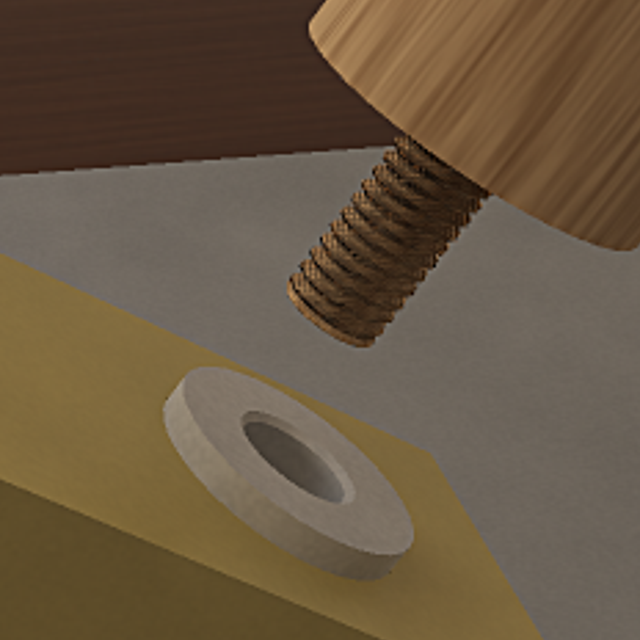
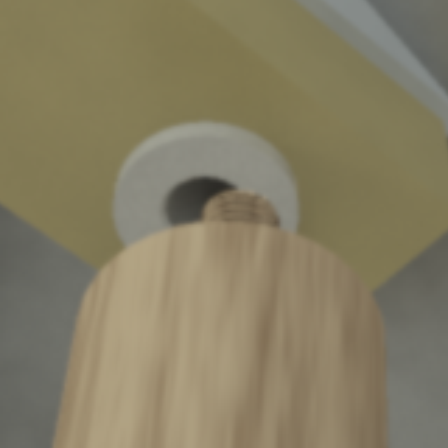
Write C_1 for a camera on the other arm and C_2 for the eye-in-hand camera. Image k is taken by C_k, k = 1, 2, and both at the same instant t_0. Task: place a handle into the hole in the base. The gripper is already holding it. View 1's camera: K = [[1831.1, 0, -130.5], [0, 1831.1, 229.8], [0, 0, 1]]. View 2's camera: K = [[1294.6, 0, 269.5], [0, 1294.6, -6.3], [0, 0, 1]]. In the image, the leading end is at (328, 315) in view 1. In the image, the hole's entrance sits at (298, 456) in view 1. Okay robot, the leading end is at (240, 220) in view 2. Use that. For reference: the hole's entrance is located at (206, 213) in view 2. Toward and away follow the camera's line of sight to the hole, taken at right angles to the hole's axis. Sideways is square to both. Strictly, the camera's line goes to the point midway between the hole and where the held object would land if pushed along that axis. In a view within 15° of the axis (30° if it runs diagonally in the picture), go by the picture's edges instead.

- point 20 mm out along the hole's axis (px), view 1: (431, 288)
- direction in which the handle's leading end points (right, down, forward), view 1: [-0.48, 0.78, 0.41]
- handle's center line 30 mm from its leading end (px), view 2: (226, 400)
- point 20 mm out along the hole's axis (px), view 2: (199, 315)
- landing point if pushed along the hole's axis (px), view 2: (241, 170)
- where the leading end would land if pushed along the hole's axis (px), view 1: (262, 400)
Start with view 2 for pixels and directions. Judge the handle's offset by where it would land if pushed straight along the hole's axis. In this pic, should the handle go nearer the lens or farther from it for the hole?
Farther
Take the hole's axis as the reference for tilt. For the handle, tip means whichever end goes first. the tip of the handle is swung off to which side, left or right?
right
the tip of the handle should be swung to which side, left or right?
left
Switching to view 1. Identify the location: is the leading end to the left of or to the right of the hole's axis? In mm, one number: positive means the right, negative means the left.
-5.7
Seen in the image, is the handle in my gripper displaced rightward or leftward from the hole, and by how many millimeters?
Leftward, 5.7 mm
